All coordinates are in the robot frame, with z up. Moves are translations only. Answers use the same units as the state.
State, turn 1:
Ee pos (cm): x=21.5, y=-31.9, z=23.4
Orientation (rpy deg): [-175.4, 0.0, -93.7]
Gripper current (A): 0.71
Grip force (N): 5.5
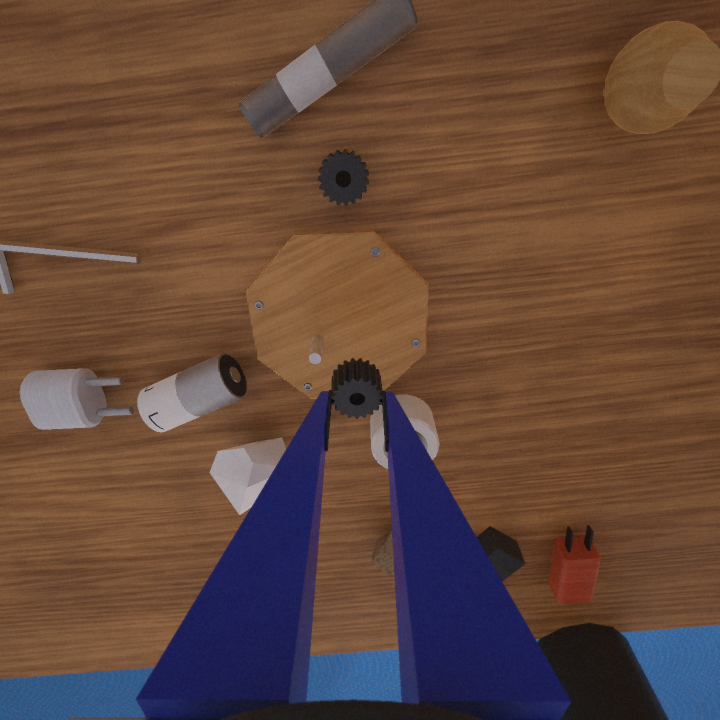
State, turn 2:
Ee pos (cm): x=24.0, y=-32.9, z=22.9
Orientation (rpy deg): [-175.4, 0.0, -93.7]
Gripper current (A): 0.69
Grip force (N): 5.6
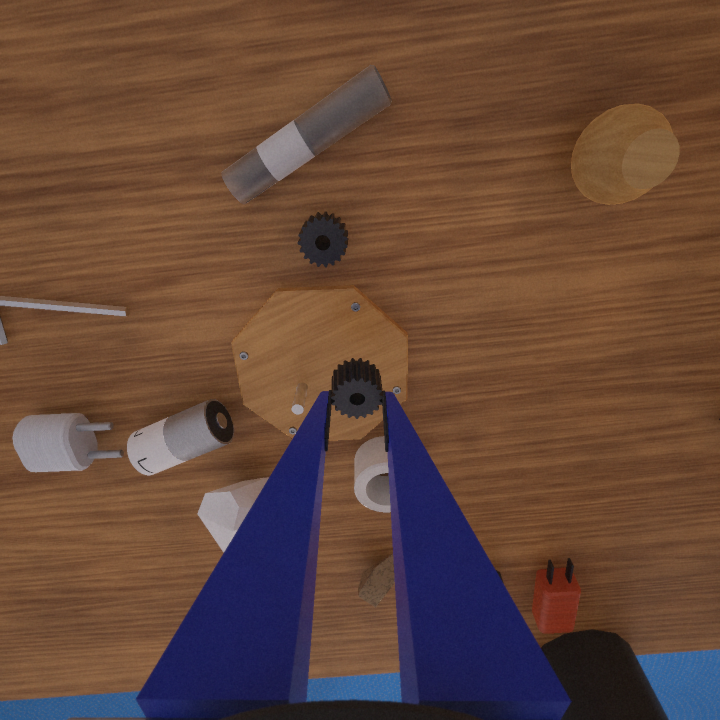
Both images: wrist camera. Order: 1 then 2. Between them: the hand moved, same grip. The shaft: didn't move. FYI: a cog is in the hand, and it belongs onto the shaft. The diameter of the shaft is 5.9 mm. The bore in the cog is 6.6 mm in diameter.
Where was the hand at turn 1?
x=21.5, y=-31.9, z=23.4
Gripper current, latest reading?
0.69 A
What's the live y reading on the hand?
-32.9
